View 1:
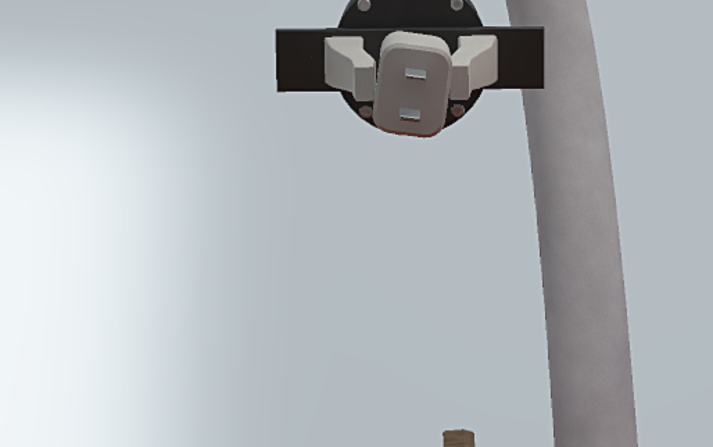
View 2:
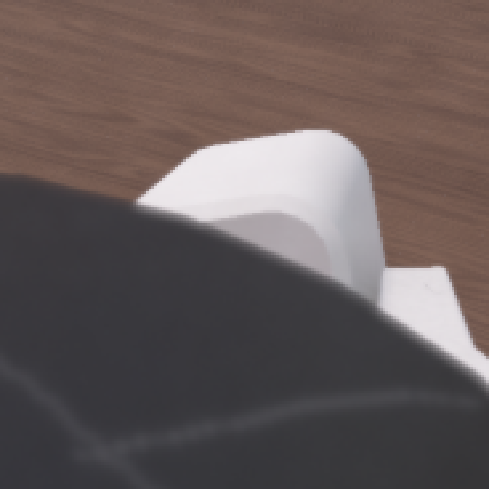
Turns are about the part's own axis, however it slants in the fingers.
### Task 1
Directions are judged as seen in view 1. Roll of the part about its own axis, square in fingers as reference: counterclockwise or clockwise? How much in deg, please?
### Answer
clockwise, 9 degrees
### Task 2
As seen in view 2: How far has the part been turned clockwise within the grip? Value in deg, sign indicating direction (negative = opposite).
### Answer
-9
